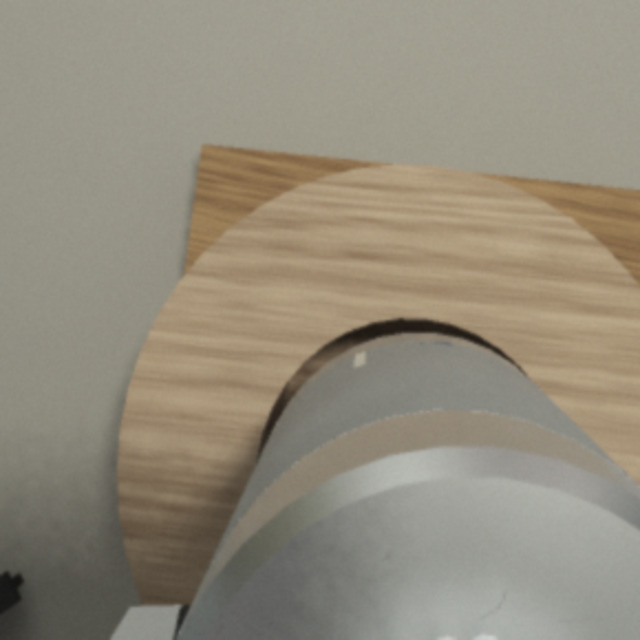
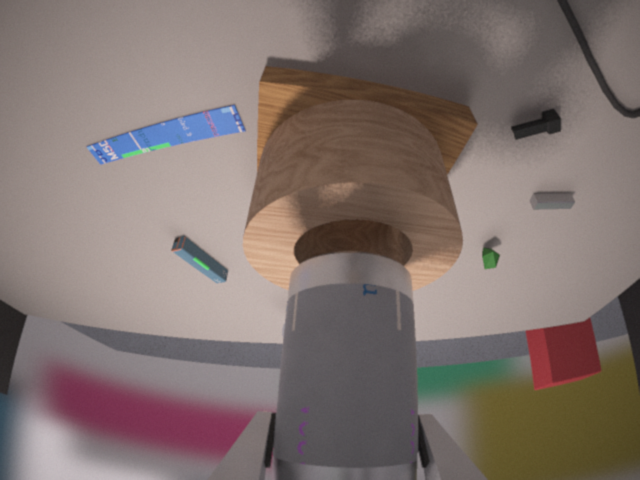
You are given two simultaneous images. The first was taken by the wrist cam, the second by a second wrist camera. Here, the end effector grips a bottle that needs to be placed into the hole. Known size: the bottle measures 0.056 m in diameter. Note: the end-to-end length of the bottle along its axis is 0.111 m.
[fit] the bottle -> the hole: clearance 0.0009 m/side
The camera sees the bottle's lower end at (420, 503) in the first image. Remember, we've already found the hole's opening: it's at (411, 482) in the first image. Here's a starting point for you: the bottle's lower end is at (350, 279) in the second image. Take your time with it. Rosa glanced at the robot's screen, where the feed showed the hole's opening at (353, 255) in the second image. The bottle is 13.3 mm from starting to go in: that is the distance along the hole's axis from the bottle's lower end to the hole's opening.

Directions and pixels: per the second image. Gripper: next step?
Shift the bottle 1.2 mm to the right. Then slide it straight in.
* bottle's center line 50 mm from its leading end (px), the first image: (439, 608)
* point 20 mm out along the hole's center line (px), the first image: (414, 513)
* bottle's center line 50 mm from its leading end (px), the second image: (348, 389)
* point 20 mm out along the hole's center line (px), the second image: (353, 293)
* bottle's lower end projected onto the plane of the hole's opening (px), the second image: (350, 254)
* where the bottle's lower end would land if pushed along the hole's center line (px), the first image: (418, 483)
